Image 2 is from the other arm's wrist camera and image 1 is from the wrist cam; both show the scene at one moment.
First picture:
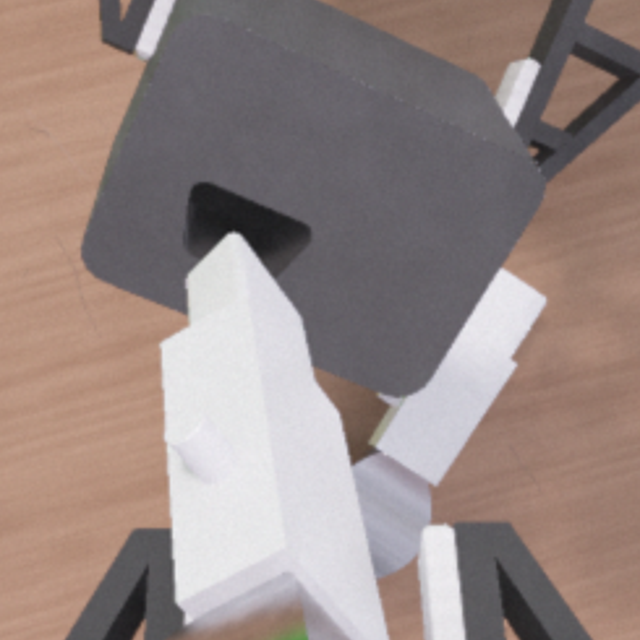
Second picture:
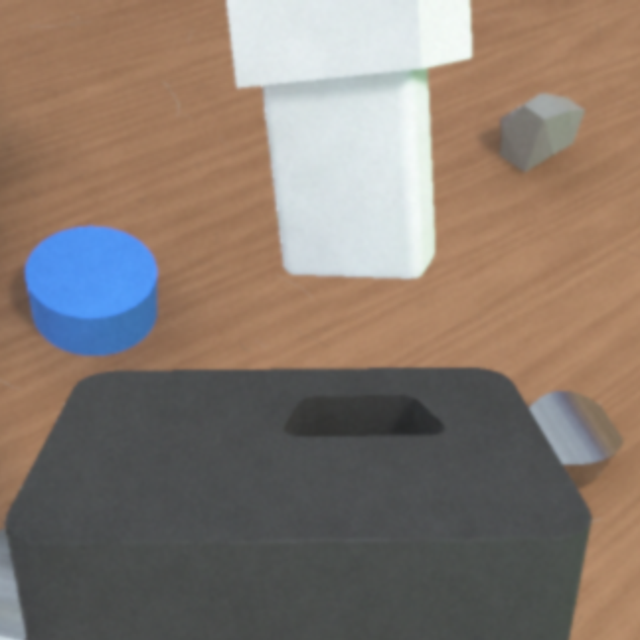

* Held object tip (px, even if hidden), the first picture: (239, 292)
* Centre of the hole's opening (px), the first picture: (240, 236)
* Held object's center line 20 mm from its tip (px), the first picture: (260, 433)
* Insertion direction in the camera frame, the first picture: [-0.01, -0.47, 0.88]
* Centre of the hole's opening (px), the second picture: (361, 414)
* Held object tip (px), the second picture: (367, 265)
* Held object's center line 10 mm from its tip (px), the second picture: (356, 122)
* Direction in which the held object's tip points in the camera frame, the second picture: [0.12, 0.89, 0.44]
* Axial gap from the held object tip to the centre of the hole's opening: 12 mm
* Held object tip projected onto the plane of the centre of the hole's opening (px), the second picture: (361, 415)
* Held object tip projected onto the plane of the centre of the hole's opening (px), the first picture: (240, 236)
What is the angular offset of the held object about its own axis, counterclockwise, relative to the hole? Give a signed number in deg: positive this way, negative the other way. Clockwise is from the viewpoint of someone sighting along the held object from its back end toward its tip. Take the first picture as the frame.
-32.9
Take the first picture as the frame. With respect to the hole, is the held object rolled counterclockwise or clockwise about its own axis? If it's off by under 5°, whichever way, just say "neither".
Clockwise
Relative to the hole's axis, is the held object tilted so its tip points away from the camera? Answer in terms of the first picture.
No
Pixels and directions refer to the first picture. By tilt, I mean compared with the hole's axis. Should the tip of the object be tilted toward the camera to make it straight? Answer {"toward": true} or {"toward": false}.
{"toward": false}
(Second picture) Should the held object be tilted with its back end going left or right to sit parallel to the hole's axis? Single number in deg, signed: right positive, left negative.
+6.5
